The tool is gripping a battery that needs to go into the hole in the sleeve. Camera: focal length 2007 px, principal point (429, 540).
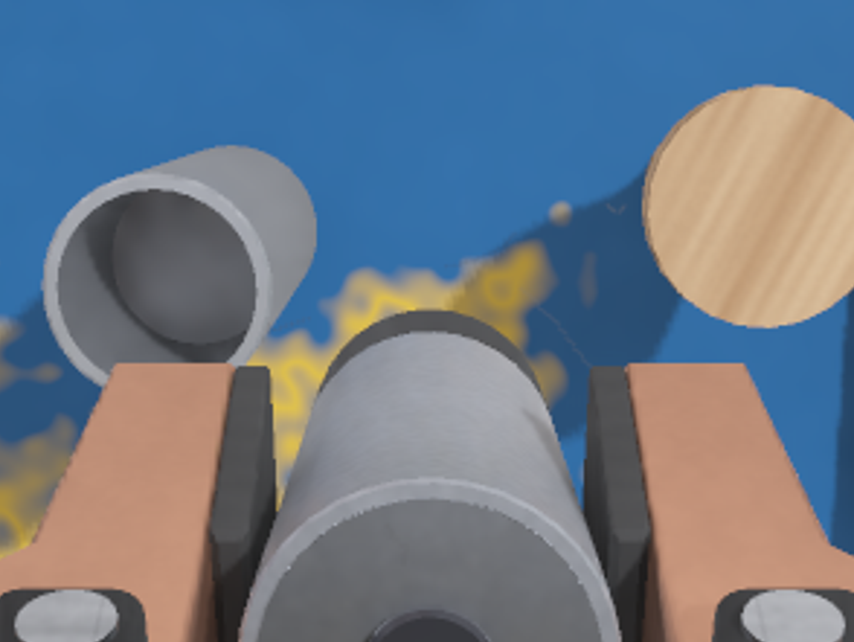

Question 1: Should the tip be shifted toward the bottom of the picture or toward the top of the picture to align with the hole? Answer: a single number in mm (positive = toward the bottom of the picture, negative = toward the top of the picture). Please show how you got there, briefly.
Tip at (429, 424), hole at (156, 290)
Gap along the axis ≈ 37.2 mm
Pushed straight in, it lands at (431, 358)
Its miss has a component of 68.4 px toward the bottom of the picture
Scale that way ≈ 10.36 px/mm
Offset = 68.4 / 10.36 = 6.6 mm
Answer: -6.6
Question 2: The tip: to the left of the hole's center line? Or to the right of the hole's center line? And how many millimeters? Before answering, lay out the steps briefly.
Tip at (429, 424), hole at (156, 290)
Gap along the axis ≈ 37.2 mm
Pushed straight in, it lands at (431, 358)
Its miss has a component of 273.5 px to the right
Scale that way ≈ 10.37 px/mm
Offset = 273.5 / 10.37 = 26.4 mm
Answer: 26.4 mm right
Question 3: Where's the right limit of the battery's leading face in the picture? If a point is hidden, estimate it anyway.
(545, 424)
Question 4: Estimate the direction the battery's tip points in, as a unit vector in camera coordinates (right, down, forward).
[0.00, -0.23, 0.97]
